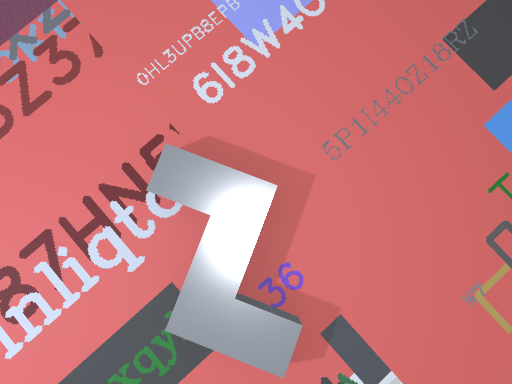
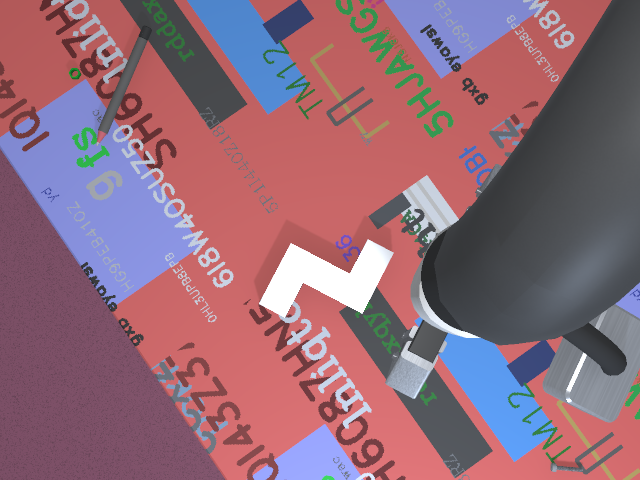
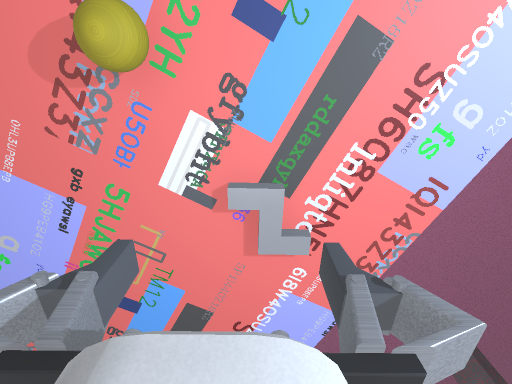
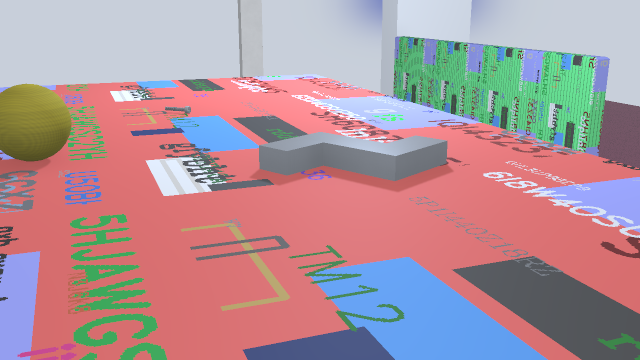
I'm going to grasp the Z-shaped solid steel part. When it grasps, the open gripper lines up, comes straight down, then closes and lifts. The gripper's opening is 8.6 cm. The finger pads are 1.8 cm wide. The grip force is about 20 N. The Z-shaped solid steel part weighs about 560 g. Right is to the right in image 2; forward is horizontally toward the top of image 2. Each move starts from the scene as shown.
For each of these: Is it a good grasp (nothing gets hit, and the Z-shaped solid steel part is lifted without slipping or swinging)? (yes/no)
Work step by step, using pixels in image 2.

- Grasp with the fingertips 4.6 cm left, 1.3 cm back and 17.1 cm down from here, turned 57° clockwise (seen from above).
Open fingertips: [321, 303] and [413, 294]
Their height above the table: 0.9 cm
Way in: clear.
The fingers overlap it by 0.8 cm from their tips.
They meet a corner or a slope.
That's too steep for friction to hold.
Answer: no

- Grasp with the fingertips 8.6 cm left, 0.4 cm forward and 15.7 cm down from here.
Open fingertips: [302, 322] and [345, 238]
Their height above the table: 2.2 cm
Way in: clear.
Between the pads: nothing. They close 0.5 cm short of it.
Answer: no

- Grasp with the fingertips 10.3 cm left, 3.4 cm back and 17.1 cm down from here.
Open fingertips: [284, 364] and [326, 281]
Their height above the table: 0.8 cm
Way in: a finger hits the Z-shaped solid steel part at [318, 276].
Answer: no

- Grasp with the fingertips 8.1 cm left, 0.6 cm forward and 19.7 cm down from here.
Open fingertips: [308, 319] and [349, 239]
Their height above the table: -1.7 cm
Way in: a finger hits the table at [358, 242].
Answer: no

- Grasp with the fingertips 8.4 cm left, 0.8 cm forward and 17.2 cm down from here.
Open fingertips: [305, 318] and [347, 236]
Their height above the table: 0.7 cm
Way in: clear.
The fingers overlap it by 0.9 cm from their tips.
Width at the pads: 2.6 cm
Once gripped, the pads press on it head-on.
Weight: about 560 g
Center of mass: [326, 278], 0.1 cm horizontally from the middle of where it's gripped
The pads can hold that.
Answer: yes

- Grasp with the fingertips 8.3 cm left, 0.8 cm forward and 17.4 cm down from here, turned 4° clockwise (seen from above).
Open fingertips: [303, 316] and [351, 238]
Their height above the table: 0.5 cm
Way in: clear.
The fingers overlap it by 1.1 cm from their tips.
Width at the pads: 2.7 cm
Once gripped, the pads press on it head-on.
Weight: about 560 g
Center of mass: [326, 278], 0.1 cm horizontally from the middle of where it's gripped
The pads can hold that.
Answer: yes

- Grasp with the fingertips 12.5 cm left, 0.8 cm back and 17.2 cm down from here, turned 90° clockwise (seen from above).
Open fingertips: [240, 272] and [322, 314]
Their height above the table: 0.7 cm
Way in: clear.
The fingers overlap it by 1.0 cm from their tips.
Width at the pads: 2.6 cm
Once gripped, the pads press on it head-on.
Weight: about 560 g
Center of mass: [326, 278], 4.4 cm horizontally from the middle of where it's gripped
The pads can hold that.
Answer: yes

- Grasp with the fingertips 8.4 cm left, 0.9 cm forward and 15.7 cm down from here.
Open fingertips: [305, 317] and [347, 233]
Their height above the table: 2.2 cm
Way in: clear.
Between the pads: nothing. They close 0.5 cm short of it.
Answer: no
